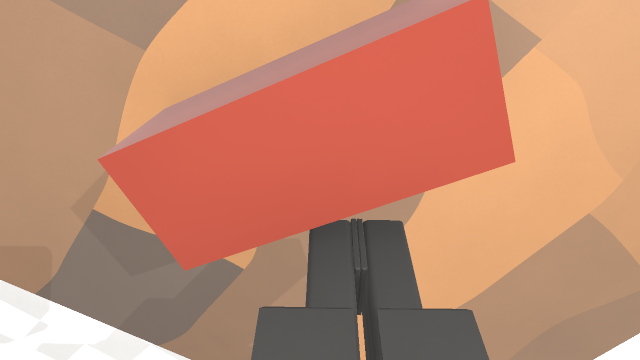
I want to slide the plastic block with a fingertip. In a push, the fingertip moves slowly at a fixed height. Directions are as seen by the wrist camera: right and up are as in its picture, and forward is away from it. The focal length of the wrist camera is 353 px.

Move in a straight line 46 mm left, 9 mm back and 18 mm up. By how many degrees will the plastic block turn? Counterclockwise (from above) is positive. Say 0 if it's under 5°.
-27

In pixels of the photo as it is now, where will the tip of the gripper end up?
(208, 188)

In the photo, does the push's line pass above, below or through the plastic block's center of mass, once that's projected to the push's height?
Below it

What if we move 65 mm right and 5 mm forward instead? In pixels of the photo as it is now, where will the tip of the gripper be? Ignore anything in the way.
(540, 240)
